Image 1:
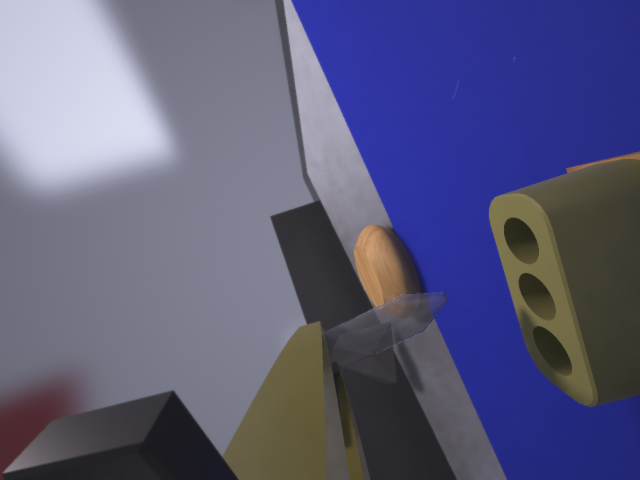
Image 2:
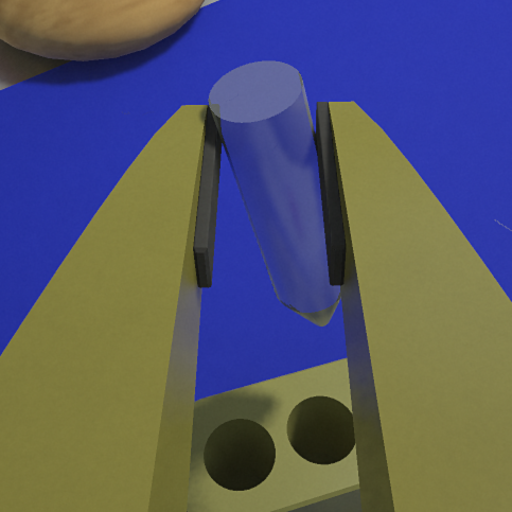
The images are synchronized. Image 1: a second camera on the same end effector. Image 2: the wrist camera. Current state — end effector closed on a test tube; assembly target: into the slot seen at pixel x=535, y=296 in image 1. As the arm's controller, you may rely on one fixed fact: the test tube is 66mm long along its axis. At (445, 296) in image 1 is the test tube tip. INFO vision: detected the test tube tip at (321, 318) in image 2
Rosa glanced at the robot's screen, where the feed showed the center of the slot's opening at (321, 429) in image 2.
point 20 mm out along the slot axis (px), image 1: (476, 313)
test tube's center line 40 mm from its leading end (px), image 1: (354, 340)
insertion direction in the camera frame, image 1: [0.95, -0.31, -0.09]
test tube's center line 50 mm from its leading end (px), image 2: (275, 160)
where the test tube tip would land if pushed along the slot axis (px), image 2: (318, 377)
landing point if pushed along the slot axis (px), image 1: (509, 277)

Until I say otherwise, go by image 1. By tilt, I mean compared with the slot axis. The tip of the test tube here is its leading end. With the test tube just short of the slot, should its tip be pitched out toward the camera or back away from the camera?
Back away from the camera

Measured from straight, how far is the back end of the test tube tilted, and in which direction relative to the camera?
7°, away from the camera

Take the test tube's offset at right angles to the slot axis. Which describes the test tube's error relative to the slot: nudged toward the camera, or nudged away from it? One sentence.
It's nudged away from the camera.

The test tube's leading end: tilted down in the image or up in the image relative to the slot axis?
up
